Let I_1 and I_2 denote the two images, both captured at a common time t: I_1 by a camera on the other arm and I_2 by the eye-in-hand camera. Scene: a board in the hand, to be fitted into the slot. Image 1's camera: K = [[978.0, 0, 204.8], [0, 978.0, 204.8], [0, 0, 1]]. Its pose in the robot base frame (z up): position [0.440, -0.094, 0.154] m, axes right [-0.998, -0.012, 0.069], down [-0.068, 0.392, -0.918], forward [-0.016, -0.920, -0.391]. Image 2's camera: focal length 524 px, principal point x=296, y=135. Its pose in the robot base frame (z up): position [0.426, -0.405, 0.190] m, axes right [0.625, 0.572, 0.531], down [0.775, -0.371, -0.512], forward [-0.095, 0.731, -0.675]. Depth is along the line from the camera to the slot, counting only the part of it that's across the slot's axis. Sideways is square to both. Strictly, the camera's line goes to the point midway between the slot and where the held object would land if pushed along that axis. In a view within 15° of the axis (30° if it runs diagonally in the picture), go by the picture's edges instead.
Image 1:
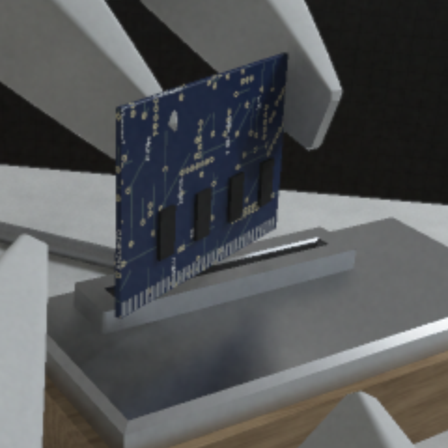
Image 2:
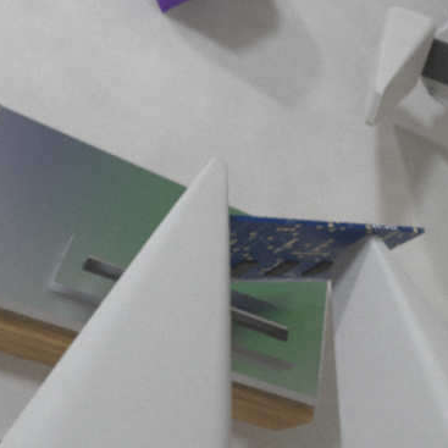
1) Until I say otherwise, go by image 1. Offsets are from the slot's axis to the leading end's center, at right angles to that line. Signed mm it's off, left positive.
5 mm
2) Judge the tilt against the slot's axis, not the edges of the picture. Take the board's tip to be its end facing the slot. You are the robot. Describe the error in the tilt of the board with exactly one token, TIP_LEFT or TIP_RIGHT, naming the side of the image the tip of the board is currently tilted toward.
TIP_RIGHT
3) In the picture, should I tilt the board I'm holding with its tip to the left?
Yes
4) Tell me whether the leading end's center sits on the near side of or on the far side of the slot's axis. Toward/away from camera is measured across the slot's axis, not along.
near side
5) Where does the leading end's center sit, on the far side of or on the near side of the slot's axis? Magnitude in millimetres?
near side, 15 mm
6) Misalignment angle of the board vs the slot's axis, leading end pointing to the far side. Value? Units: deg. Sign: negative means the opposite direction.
-1
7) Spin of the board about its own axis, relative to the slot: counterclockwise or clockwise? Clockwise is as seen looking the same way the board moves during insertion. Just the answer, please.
counterclockwise
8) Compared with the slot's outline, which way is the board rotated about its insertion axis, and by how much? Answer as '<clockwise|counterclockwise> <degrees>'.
counterclockwise 21
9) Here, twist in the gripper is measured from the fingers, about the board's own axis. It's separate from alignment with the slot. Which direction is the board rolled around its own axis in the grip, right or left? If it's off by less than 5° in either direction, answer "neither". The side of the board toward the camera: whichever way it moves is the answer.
right
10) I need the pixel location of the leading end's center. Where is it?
x=203, y=268
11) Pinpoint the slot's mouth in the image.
x=223, y=264
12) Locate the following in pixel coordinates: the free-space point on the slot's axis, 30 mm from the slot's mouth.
x=232, y=158
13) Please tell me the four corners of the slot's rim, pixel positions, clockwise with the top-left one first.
x=107, y=288, x=317, y=238, x=326, y=244, x=114, y=295
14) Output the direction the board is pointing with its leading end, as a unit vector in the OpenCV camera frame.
[-0.04, 0.92, 0.38]
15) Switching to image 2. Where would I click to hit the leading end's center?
x=245, y=280
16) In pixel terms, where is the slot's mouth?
x=193, y=301
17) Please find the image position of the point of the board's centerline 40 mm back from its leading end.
x=317, y=236
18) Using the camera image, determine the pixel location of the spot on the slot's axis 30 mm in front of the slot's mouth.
x=238, y=267
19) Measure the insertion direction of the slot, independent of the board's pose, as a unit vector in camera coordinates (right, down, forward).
[-0.53, 0.51, 0.68]
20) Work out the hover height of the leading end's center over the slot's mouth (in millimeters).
6 mm
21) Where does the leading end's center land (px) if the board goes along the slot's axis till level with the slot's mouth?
x=237, y=286
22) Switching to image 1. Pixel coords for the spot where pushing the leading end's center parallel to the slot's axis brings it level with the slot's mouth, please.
x=202, y=290
